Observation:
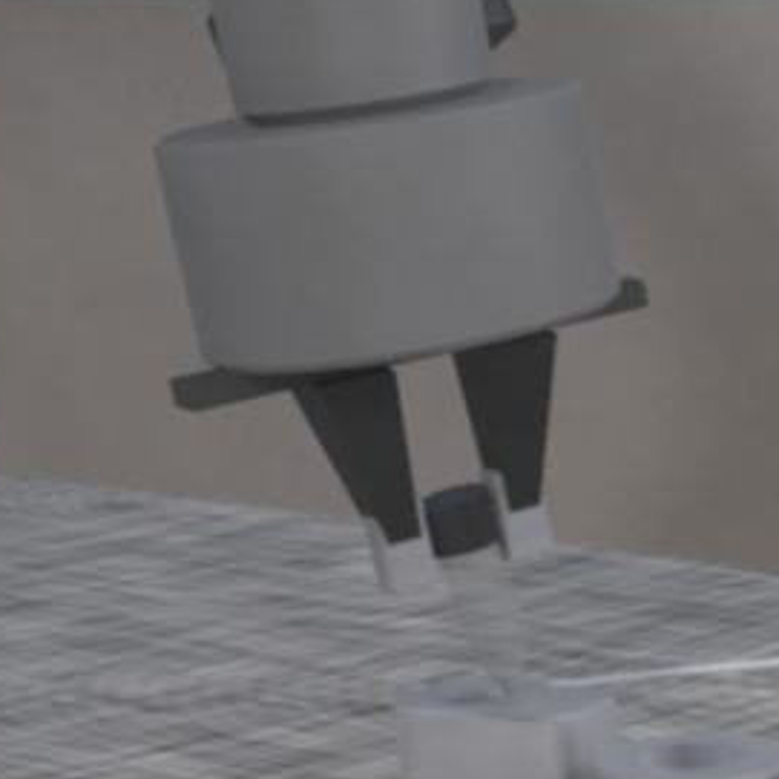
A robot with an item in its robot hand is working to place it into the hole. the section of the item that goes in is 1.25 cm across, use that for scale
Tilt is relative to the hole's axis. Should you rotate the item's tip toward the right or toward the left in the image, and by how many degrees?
Toward the left, 14°
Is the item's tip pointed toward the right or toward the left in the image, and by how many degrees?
Toward the right, 14°
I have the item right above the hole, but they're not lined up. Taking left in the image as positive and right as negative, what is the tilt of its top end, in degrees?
14°
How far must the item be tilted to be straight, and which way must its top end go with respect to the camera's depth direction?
6 degrees, top end away from the camera
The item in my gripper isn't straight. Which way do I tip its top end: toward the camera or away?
Away from the camera.
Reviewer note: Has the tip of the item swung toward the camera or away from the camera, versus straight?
The tip has swung 6° away from the camera.
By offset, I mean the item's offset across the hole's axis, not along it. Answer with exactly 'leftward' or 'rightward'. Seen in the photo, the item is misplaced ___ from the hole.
rightward
